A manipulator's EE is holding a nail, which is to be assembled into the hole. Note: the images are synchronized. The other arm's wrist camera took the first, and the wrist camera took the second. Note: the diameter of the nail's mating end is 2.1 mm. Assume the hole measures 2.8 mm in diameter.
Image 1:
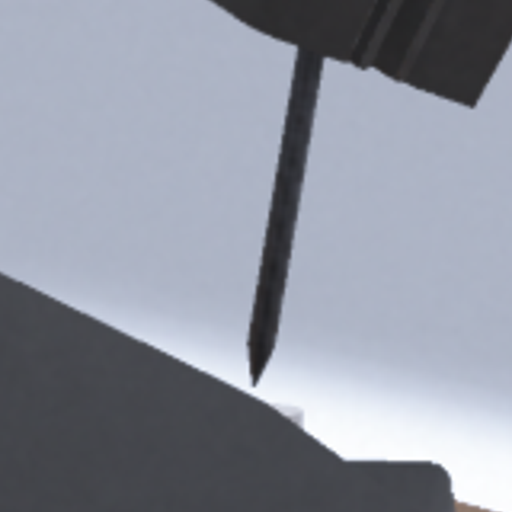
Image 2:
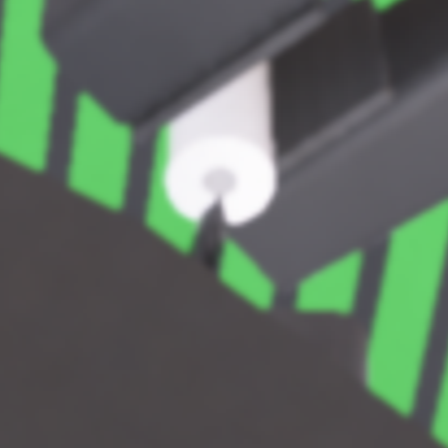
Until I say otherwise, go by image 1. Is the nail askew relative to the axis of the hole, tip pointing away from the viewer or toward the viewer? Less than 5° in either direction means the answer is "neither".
neither

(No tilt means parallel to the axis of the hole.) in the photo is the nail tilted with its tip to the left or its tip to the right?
left

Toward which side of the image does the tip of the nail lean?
Left
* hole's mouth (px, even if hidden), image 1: (253, 410)
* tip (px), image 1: (253, 387)
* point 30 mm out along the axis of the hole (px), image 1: (257, 2)
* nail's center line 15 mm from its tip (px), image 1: (287, 187)
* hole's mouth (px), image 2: (220, 181)
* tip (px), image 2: (220, 196)
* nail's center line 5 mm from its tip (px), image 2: (209, 234)
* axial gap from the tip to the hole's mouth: 0.17 cm
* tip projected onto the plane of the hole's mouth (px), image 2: (220, 181)
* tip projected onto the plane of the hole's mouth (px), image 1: (253, 410)
